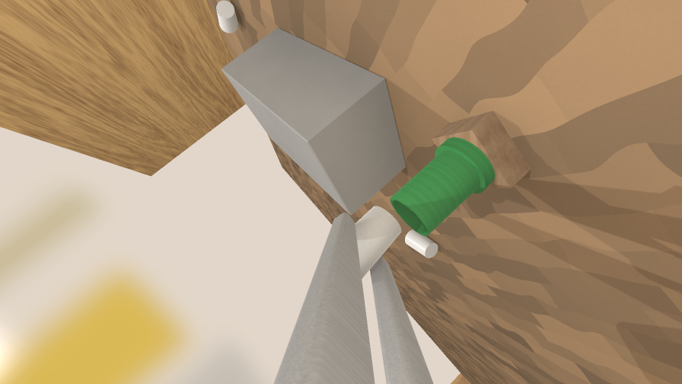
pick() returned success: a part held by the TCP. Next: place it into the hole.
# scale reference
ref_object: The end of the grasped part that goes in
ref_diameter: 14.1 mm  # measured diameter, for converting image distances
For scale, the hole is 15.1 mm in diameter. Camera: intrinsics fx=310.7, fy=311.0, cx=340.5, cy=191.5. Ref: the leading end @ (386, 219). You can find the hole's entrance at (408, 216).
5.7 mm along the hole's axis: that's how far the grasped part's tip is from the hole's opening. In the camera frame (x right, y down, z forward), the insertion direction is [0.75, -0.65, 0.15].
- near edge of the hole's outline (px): (413, 212)
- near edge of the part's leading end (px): (391, 214)
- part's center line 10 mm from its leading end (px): (367, 239)
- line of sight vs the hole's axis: 75°
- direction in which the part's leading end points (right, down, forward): [0.69, -0.65, 0.32]
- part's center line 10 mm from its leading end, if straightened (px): (365, 238)
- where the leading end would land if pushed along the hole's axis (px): (398, 209)
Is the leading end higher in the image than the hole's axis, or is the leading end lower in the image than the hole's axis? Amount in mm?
4.2 mm higher
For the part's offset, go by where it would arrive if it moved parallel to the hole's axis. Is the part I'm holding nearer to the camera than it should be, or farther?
It's farther than it should be.
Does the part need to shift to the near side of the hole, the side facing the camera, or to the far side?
near
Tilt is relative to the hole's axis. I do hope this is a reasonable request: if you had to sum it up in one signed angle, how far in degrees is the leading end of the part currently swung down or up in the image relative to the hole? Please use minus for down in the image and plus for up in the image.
+4°
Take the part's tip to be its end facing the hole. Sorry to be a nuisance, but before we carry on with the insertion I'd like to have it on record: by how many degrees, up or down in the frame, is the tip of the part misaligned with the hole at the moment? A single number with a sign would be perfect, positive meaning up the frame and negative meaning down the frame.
+4°
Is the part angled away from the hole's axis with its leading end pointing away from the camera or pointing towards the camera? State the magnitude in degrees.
9° away
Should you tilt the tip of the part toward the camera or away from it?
toward
